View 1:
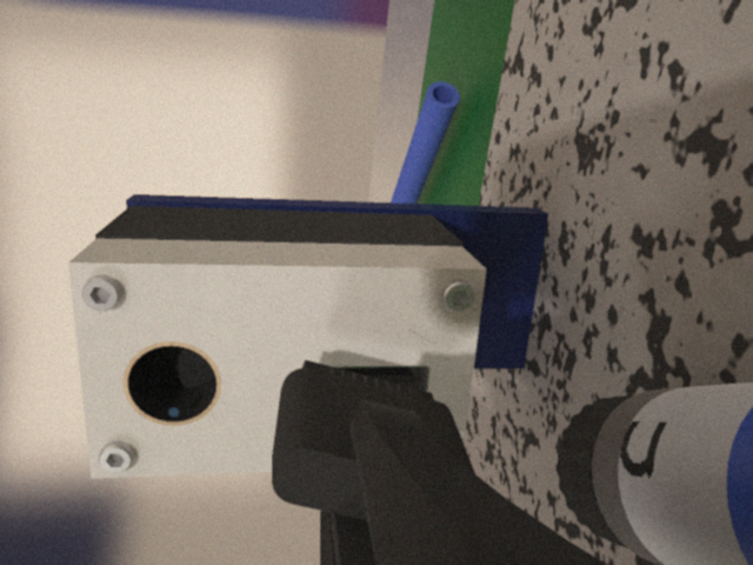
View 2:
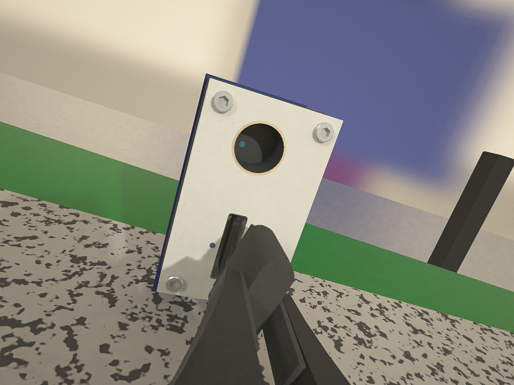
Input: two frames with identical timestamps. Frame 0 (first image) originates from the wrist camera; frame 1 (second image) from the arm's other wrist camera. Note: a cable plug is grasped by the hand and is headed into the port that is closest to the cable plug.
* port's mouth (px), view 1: [364, 381]
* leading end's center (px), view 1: [365, 388]
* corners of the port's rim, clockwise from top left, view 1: [300, 368], [428, 366], [425, 394], [299, 396]
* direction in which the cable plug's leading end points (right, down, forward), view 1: [-0.09, -0.32, 0.94]
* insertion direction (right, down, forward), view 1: [-0.15, -0.32, 0.94]
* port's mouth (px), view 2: [228, 248]
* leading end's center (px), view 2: [238, 258]
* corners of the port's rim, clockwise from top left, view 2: [229, 213], [247, 217], [227, 280], [210, 277]
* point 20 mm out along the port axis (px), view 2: [232, 279]
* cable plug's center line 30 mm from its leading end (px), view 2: [252, 310]
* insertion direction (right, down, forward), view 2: [-0.15, -0.32, 0.93]
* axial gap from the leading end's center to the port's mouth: 8.1 mm
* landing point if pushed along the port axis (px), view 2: [236, 247]
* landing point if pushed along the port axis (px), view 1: [360, 369]
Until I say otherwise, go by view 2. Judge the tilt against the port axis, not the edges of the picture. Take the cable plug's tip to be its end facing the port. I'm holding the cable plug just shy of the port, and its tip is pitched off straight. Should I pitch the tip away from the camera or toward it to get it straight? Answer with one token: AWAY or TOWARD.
TOWARD
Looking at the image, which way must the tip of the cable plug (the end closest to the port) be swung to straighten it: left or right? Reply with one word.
right
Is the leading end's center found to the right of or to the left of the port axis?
right
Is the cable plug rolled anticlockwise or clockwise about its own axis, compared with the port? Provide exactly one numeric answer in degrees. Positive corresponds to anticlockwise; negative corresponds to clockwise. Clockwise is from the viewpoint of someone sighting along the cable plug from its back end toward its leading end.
-15
